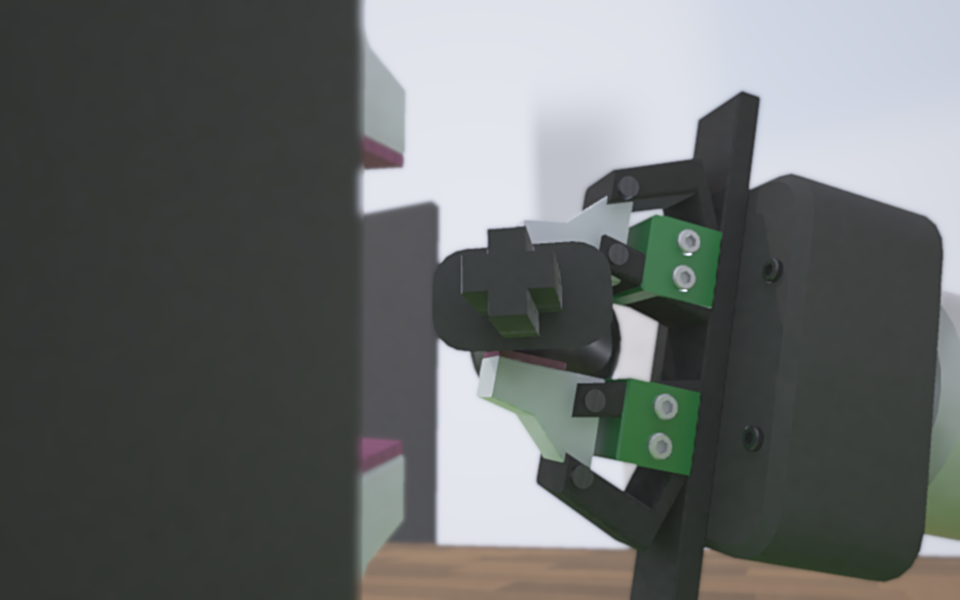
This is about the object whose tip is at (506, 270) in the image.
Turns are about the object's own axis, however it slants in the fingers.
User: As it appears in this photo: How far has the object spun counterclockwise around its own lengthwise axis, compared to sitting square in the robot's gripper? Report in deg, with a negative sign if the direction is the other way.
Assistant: 12

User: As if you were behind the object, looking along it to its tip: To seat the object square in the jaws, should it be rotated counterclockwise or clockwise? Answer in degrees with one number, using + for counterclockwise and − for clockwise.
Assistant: 12

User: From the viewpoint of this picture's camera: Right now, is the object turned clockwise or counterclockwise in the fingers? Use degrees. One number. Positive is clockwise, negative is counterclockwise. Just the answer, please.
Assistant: -12
